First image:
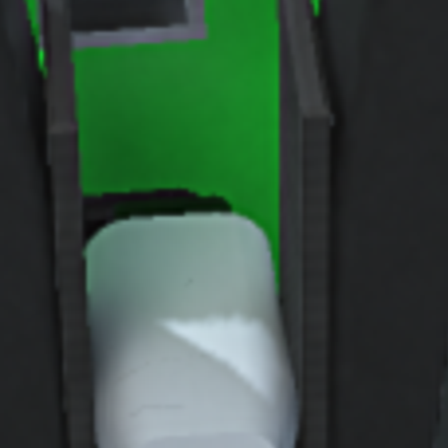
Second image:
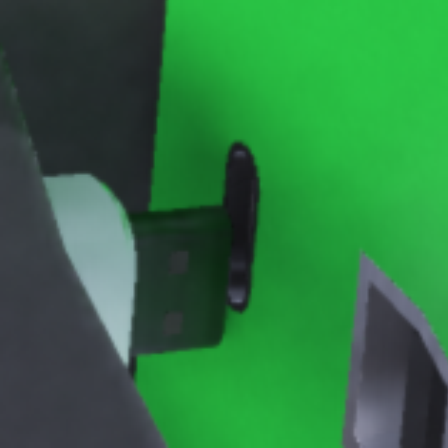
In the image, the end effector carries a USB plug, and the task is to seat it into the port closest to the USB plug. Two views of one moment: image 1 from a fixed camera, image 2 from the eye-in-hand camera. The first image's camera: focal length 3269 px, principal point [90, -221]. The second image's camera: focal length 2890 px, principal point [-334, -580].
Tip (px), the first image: [169, 212]
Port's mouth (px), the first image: [134, 217]
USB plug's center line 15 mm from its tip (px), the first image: [184, 329]
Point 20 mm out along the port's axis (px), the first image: [151, 375]
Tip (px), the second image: [221, 275]
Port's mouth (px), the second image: [239, 226]
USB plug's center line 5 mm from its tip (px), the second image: [137, 284]
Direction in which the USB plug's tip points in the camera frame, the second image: [0.96, -0.02, 0.26]
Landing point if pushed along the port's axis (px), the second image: [242, 273]
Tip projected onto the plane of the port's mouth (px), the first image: [168, 203]

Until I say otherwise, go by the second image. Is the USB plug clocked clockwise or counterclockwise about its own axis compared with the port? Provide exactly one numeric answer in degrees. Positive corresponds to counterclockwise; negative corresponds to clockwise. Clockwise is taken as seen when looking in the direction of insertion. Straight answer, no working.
-1

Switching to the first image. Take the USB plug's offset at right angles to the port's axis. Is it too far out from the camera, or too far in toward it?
Too far in toward the camera, 0.8 mm.
